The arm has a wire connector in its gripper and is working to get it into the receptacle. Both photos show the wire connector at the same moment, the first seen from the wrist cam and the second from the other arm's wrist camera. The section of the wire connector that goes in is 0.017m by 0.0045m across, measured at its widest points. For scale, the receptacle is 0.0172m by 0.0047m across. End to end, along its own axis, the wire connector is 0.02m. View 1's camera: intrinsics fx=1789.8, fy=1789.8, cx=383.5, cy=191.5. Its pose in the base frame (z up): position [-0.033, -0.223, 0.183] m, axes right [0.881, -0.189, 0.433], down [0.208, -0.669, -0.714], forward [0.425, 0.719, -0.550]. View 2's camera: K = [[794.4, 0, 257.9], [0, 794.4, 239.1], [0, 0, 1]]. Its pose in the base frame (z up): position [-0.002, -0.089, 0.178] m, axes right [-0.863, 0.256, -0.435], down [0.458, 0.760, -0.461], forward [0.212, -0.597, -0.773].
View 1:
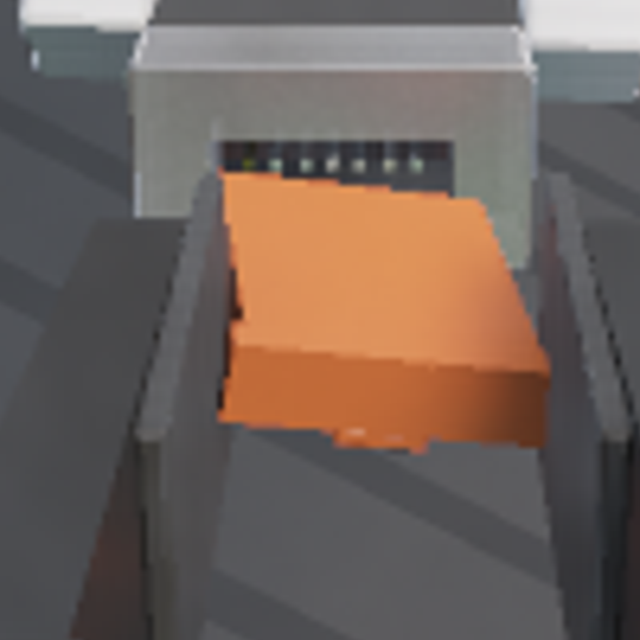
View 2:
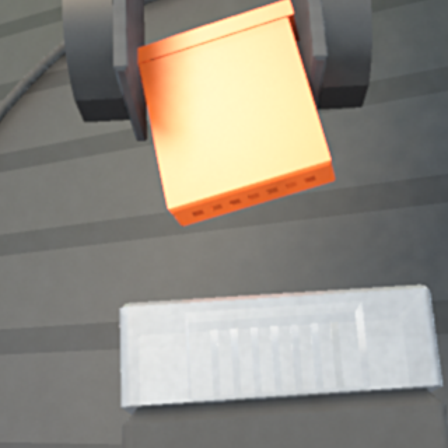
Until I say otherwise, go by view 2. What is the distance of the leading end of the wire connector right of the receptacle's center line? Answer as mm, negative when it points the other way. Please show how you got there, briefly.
Leading end at (253, 196), receptacle at (272, 312)
Gap along the axis ≈ 11.8 mm
Pushed straight in, it lands at (261, 308)
Its miss has a component of 10.8 px left
Scale that way ≈ 10.1 px/mm
Offset = 10.8 / 10.1 = 1.1 mm
Final answer: -1.1

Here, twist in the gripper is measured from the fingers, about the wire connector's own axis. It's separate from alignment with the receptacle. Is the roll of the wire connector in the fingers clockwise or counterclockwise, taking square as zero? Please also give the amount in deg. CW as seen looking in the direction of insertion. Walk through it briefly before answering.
Across its leading end, its midline runs from (175, 220) to (333, 172)
Square in the fingers, that would run from (172, 212) to (334, 180)
So it's rolled about 12° clockwise
Final answer: clockwise, 12°

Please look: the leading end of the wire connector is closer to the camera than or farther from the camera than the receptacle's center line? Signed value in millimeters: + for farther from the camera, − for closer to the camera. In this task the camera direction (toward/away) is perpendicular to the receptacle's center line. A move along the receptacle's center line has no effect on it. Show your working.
View 2: leading end at (253, 196), receptacle at (272, 312)
View 1: leading end at (344, 214), receptacle at (331, 172)
Let g be the gap along the axis, d the offset away from view 2's camera, and s the offset to the right in view 2
s ≈ -1.1 mm
In view 2 it looks 11.9 mm out along the axis: 0.98 g - 0.21 d = 11.9
In view 1 it looks 2.6 mm out along the axis: 0.37 g + 0.93 d + 0.03 s = 2.6
Solving: g = 11.7 mm, d = -1.8 mm
Final answer: -1.8

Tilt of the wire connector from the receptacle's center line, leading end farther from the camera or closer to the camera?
closer

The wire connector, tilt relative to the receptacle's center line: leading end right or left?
right

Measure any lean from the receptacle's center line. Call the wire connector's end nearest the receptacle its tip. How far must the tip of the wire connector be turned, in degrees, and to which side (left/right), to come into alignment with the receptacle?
9 degrees, left

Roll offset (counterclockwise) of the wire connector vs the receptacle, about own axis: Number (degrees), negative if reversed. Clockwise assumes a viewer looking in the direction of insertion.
-12
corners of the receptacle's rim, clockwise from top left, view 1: (208, 140), (454, 140), (453, 203), (211, 203)
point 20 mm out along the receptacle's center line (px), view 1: (322, 295)
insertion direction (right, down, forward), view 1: [0.00, -0.38, 0.92]
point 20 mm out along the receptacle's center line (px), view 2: (259, 130)
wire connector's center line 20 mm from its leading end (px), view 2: (214, 41)
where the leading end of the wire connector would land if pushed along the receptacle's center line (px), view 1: (347, 148)

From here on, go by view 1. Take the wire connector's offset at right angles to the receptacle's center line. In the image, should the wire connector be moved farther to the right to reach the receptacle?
No

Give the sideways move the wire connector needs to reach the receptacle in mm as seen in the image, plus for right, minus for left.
-1.0 mm
